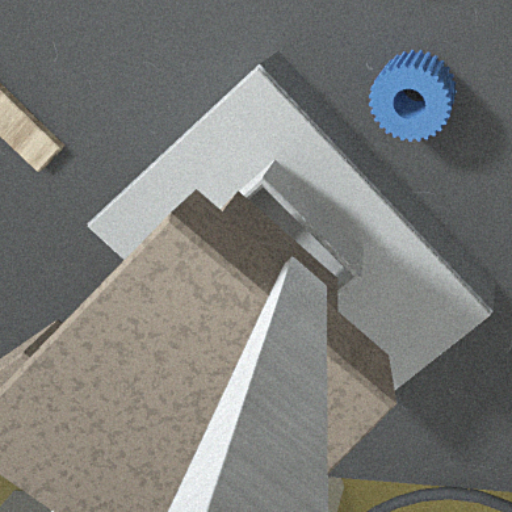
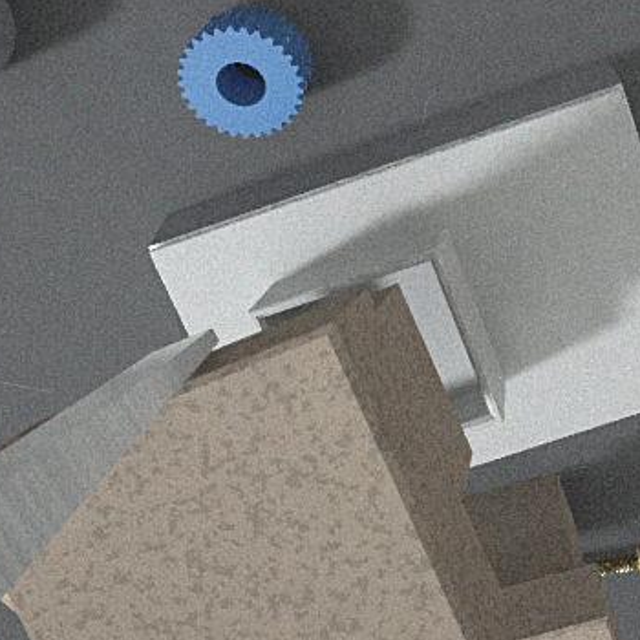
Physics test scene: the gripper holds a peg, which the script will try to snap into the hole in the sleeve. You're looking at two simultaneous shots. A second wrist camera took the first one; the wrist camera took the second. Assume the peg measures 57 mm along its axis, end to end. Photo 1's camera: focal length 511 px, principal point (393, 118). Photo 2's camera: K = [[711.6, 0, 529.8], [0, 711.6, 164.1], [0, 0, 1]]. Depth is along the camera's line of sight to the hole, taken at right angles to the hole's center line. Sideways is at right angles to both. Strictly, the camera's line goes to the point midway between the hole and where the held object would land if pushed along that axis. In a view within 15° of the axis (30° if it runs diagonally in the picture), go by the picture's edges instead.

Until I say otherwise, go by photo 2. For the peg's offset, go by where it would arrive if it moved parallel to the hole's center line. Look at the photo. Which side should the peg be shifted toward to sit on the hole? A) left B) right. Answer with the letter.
B
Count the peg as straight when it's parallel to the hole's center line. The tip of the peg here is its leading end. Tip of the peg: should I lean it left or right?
Left.
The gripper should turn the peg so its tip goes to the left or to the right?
So the tip goes to the left.
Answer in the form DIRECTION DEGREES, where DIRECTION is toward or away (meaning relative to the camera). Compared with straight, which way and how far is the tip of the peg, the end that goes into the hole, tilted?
away 5
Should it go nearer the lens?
Yes
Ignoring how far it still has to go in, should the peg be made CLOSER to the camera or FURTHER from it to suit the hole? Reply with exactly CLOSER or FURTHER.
CLOSER
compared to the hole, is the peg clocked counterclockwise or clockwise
counterclockwise
